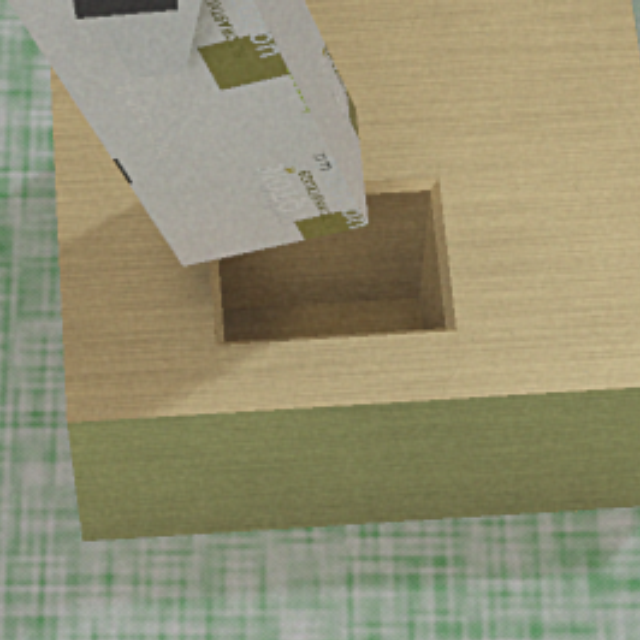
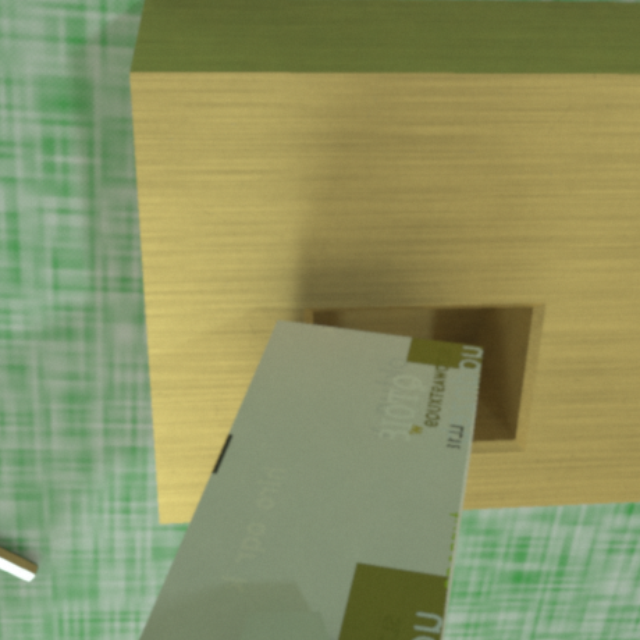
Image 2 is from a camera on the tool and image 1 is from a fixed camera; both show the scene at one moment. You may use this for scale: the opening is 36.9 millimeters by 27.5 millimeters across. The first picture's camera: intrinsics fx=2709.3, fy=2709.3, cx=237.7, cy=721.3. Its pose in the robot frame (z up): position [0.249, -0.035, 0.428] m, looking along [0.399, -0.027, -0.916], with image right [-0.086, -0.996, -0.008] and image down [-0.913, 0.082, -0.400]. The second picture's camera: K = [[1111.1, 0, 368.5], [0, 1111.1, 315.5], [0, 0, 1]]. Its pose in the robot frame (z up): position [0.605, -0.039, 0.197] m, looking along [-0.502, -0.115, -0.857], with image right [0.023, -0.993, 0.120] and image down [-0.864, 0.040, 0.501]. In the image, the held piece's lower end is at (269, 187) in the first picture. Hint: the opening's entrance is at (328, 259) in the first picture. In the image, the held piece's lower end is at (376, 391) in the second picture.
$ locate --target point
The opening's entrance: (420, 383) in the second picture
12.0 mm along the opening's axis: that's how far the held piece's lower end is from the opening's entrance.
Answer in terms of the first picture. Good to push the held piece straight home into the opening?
No. Swing the held piece's tail end 16° right and 5° away from the camera, pivoting on its tip. Shift the held piece 10.1 mm right and 6.0 mm towards the camera. Then push it straight in.
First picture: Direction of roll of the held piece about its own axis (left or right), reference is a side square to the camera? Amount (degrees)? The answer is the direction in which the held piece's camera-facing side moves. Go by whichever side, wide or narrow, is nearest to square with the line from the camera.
Left, 21°
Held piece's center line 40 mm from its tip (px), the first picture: (197, 58)
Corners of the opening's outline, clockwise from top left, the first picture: (213, 197), (430, 184), (446, 323), (224, 336)
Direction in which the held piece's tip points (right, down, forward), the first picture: [0.28, 0.31, 0.91]
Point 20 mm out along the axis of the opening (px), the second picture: (441, 455)
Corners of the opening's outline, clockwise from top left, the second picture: (313, 316), (535, 311), (517, 445), (311, 453)
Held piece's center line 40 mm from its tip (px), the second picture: (324, 579)
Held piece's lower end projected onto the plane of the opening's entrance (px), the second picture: (366, 350)
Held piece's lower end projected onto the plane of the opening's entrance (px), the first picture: (269, 228)
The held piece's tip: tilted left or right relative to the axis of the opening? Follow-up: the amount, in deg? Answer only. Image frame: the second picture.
Right, 17°
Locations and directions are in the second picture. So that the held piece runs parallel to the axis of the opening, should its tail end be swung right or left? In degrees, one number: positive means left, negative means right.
-17
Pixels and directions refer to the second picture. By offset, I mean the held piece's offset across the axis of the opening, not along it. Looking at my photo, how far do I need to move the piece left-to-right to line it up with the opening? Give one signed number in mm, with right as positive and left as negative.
+7.4 mm
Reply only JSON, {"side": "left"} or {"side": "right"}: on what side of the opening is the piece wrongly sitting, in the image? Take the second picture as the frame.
{"side": "left"}
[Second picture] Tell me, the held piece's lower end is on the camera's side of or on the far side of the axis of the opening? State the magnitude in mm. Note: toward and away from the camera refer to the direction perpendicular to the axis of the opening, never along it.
Camera's side, 9.1 mm
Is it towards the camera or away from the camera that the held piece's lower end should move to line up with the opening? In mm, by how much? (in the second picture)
Away, 9.1 mm
